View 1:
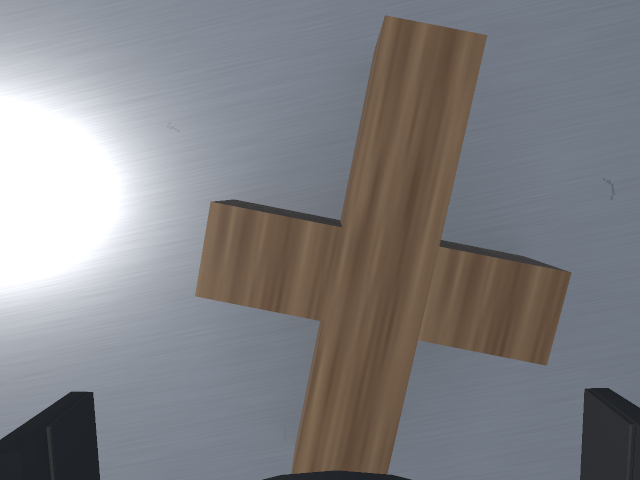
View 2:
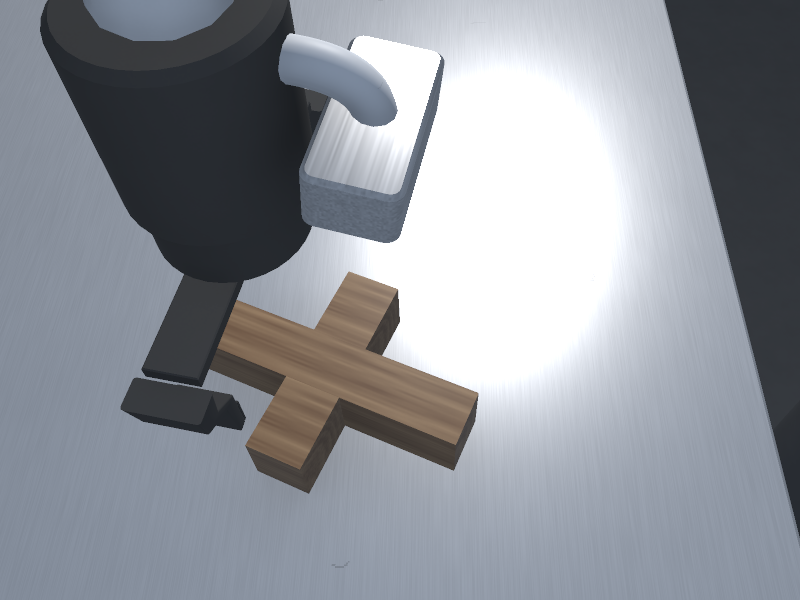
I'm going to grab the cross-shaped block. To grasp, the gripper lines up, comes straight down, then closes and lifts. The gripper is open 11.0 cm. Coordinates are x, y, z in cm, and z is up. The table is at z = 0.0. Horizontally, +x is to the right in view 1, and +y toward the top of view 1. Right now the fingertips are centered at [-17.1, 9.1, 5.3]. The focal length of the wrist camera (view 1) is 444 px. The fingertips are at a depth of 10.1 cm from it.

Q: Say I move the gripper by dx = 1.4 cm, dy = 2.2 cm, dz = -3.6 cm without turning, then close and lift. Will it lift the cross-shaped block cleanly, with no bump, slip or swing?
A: Yes.

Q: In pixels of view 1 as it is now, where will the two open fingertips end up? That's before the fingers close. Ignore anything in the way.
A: [199, 304] and [564, 300]
